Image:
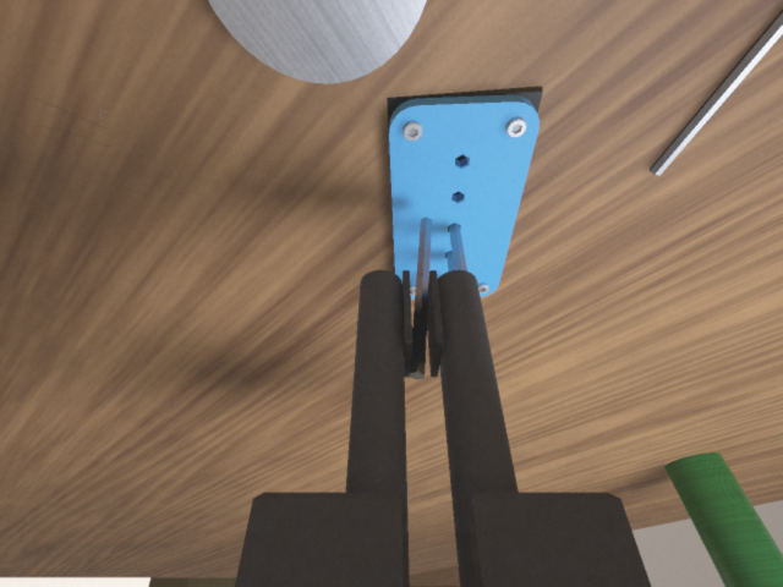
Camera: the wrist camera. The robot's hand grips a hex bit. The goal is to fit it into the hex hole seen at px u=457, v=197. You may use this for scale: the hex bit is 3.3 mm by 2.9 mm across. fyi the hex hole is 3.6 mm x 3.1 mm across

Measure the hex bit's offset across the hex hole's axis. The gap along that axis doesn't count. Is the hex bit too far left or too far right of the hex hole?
left
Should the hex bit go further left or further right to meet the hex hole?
right
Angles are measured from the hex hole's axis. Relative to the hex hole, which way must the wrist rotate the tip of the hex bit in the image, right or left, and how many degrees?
Left, 5 degrees
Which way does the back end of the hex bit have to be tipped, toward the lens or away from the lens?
Away from the lens
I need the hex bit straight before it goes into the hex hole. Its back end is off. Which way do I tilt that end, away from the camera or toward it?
Away from the camera.
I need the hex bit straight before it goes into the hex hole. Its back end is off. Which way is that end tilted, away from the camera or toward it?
Toward the camera.
